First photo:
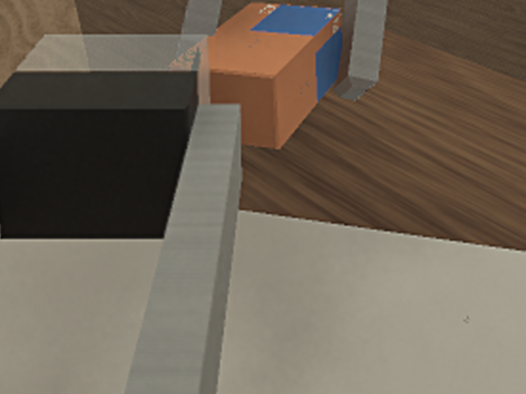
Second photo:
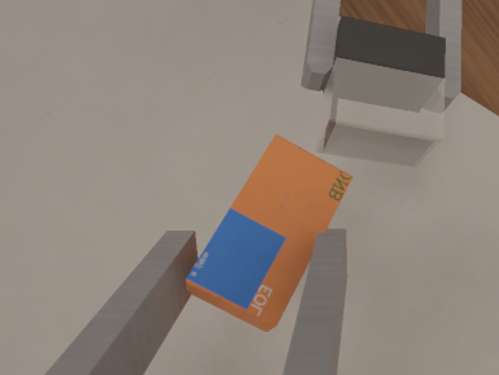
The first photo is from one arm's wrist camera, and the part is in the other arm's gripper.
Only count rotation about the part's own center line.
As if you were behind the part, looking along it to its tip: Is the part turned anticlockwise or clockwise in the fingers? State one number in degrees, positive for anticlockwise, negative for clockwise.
-19
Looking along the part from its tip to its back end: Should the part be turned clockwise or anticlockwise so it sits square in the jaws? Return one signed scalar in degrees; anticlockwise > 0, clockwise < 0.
-19
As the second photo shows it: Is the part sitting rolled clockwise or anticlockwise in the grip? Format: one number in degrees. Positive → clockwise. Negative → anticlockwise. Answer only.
19
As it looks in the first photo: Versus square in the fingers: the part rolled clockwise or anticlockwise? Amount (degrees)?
Anticlockwise, 19 degrees
